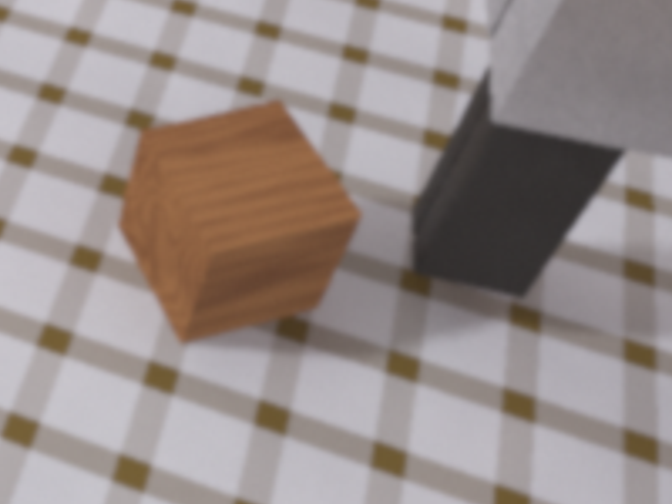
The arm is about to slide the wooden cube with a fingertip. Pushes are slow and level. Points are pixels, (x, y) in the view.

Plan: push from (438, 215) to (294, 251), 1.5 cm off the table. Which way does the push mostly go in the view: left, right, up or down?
left

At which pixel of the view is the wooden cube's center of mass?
(230, 220)

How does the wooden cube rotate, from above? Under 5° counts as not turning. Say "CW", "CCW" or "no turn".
CW
